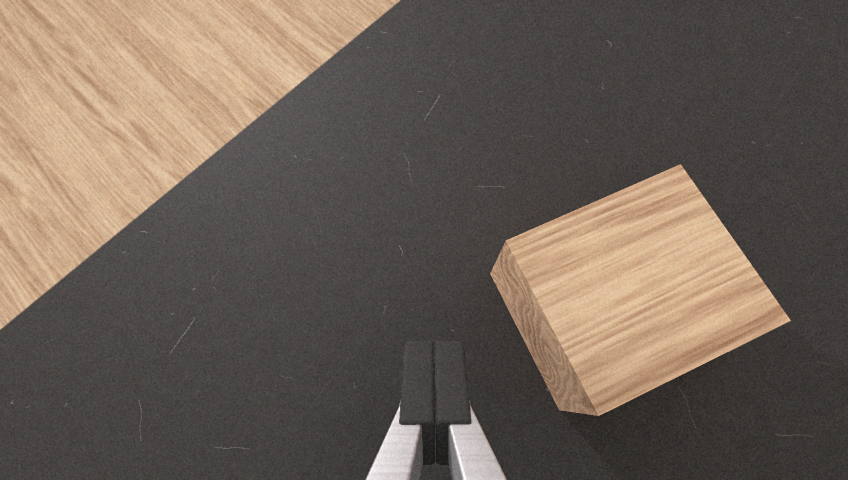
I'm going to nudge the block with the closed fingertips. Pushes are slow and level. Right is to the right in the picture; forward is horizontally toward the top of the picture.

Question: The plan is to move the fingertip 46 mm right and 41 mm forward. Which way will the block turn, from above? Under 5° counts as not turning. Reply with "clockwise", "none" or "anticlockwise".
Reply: clockwise

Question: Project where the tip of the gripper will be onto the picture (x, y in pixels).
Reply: (559, 244)
